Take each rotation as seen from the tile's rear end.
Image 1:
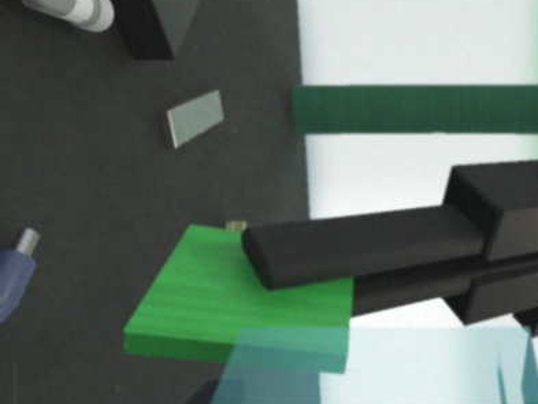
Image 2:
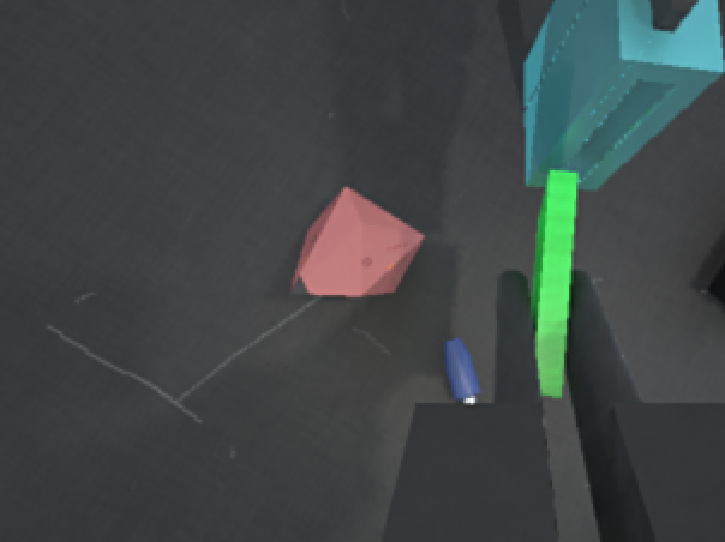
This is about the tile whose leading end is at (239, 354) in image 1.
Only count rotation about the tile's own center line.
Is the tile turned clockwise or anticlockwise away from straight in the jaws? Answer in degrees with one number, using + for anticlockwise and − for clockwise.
0

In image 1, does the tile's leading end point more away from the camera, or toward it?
Toward
